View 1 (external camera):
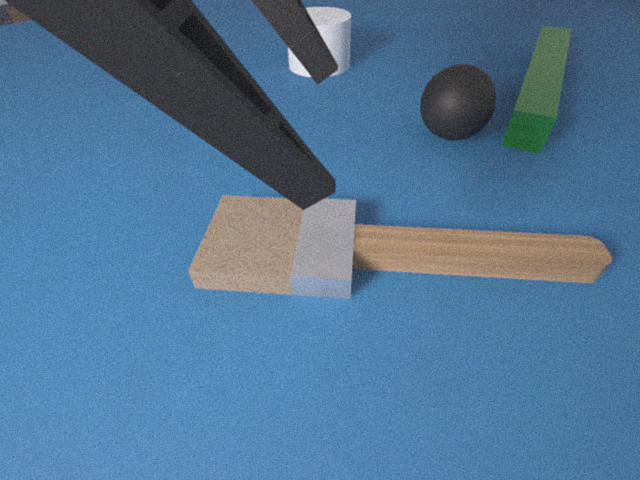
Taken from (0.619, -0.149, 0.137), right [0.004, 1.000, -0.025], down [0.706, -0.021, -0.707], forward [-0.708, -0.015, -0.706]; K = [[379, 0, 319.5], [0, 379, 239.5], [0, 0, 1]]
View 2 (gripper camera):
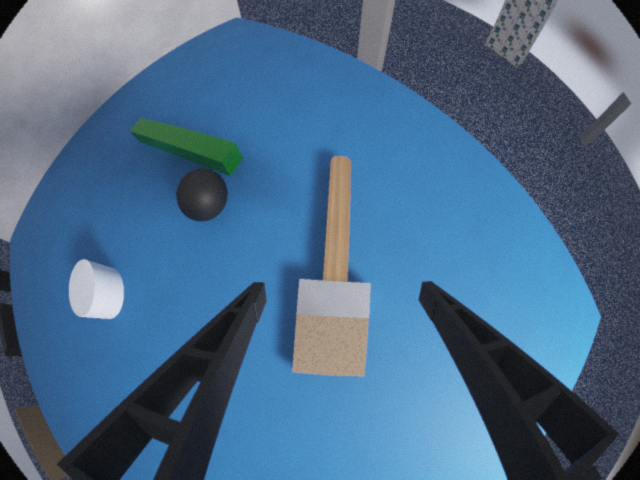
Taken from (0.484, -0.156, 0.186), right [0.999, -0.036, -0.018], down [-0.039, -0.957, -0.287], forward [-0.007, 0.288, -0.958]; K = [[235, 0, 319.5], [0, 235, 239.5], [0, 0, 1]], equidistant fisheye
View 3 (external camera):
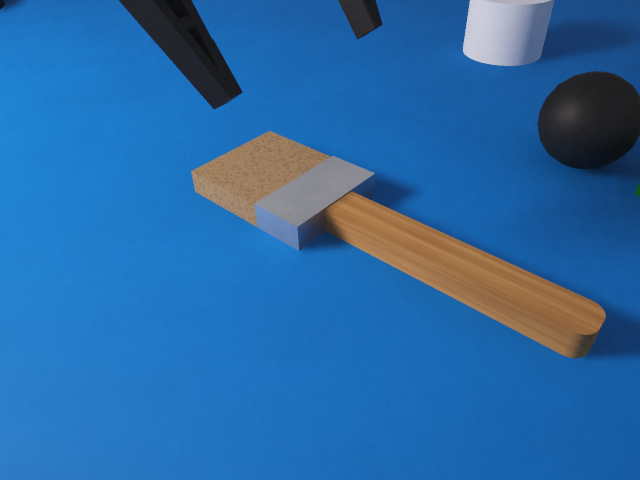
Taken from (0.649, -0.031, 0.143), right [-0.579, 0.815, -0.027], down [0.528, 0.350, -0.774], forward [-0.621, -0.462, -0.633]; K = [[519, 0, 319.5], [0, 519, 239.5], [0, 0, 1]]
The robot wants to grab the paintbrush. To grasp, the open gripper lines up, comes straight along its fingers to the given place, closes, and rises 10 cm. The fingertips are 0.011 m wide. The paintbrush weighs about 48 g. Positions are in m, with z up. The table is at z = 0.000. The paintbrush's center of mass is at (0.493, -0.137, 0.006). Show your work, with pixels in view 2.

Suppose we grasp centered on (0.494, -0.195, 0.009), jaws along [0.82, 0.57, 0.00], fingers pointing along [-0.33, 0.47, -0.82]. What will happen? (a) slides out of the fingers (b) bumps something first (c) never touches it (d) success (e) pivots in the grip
Open fingertips: (297, 387) and (380, 327)
Their height above the table: 0.009 m
Way in: clear.
The fingers overlap it by 0.007 m from their tips.
They meet a corner or a slope.
That's too steep for friction to hold.
Answer: a
